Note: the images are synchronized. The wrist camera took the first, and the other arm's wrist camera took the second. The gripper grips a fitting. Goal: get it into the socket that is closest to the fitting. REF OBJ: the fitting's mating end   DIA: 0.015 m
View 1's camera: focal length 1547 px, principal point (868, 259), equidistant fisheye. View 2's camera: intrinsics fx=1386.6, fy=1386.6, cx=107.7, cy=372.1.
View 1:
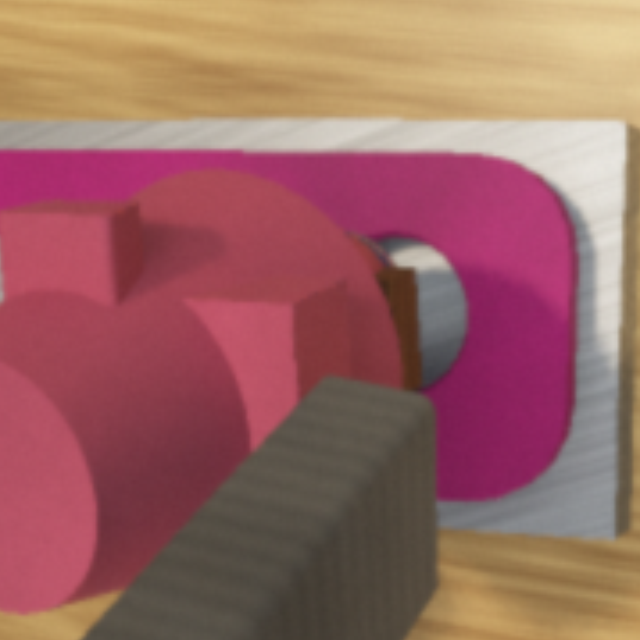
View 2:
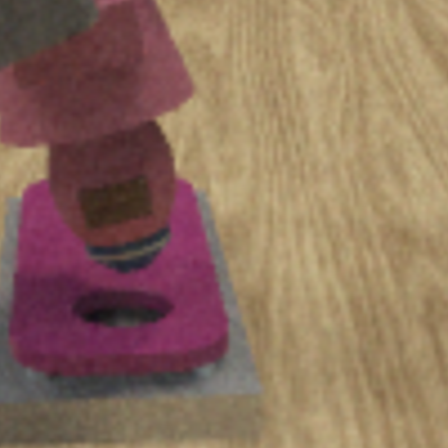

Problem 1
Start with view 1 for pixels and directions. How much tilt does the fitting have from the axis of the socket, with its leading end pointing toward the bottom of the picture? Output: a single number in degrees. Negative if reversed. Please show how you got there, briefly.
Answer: Leading end at (358, 295)
50 mm back along its center line: (86, 434)
If it were straight, that would be at (101, 296)
The difference has a component of 139.1 px toward the bottom of the picture
At about 13.5 px/mm, that's 139.1 / 13.5 = 10.3 mm
Its back end leans asin(10.3 / 50) = 12° that way, so its leading end points toward the top of the picture
Answer: -12

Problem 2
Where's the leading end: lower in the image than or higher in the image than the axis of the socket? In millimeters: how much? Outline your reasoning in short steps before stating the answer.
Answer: Leading end at (358, 295), socket at (391, 315)
Gap along the axis ≈ 7.4 mm
Pushed straight in, it lands at (384, 295)
Its miss has a component of 20.0 px toward the top of the picture
Scale that way ≈ 9.27 px/mm
Offset = 20.0 / 9.27 = 2.2 mm
Answer: Higher, 2.2 mm

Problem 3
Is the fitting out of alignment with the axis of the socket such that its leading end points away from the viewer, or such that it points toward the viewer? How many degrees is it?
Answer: Toward, 3 deg
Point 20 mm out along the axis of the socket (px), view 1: (315, 318)
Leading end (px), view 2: (134, 264)
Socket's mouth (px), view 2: (123, 306)
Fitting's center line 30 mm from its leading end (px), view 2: (92, 98)
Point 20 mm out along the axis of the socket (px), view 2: (120, 197)
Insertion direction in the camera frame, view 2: [0.03, 0.90, 0.44]
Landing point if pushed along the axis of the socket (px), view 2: (134, 303)

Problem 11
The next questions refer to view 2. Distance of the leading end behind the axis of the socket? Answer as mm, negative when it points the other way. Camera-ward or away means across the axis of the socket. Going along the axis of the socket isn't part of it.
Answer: +0.9

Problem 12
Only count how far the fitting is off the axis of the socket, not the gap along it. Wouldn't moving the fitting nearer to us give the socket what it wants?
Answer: Yes
